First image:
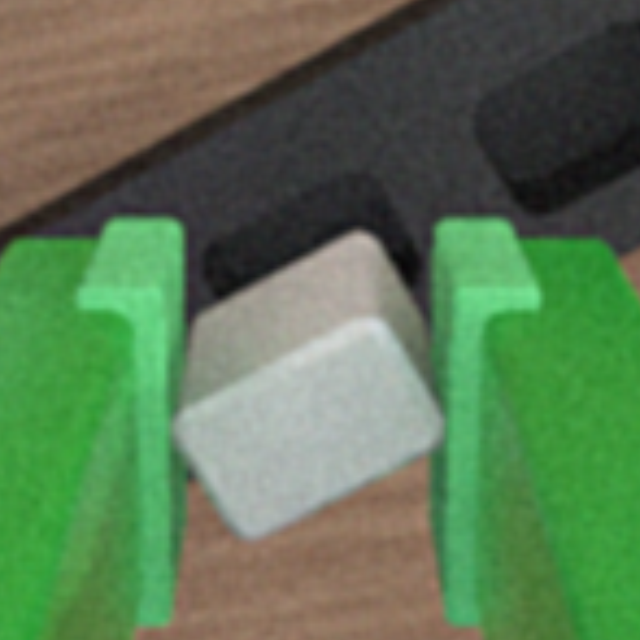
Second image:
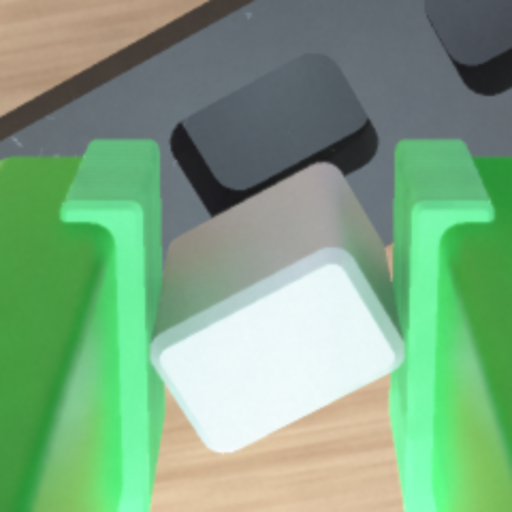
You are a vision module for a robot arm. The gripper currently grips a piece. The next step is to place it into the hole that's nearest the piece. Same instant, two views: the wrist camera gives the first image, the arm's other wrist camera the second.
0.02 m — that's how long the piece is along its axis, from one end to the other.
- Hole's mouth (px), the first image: x=311, y=265
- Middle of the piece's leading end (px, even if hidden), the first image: x=309, y=327
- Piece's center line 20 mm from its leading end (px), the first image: x=308, y=437
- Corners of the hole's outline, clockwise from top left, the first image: x=188, y=254, x=365, y=158, x=434, y=277, x=259, y=369
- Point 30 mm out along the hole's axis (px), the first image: x=310, y=396
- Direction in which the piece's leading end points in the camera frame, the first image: [0.00, -0.21, 0.98]
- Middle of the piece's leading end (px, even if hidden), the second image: x=276, y=248
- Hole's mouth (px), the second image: x=274, y=142
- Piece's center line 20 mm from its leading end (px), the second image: x=277, y=358
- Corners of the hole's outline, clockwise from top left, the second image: x=158, y=132, x=324, y=41, x=389, y=153, x=225, y=240
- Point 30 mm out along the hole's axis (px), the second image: x=275, y=261
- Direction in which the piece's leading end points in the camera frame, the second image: [0.00, -0.23, 0.97]
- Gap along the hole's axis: 22 mm
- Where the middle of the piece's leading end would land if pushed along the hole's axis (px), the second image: x=275, y=164
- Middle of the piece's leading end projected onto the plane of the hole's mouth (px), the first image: x=310, y=242
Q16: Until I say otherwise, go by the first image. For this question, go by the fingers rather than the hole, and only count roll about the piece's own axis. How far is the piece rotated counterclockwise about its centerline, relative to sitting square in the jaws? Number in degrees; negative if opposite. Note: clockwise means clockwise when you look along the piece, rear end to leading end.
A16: 30
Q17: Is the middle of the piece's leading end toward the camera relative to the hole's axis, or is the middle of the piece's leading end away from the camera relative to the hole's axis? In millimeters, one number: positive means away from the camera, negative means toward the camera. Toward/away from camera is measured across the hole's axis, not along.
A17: -3
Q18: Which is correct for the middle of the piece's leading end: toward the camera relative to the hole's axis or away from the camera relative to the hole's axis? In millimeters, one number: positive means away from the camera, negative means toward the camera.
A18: -3
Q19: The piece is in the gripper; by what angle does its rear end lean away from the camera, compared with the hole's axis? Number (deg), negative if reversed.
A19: 0
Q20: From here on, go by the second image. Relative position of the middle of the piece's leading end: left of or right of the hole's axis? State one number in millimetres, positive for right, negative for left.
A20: 0
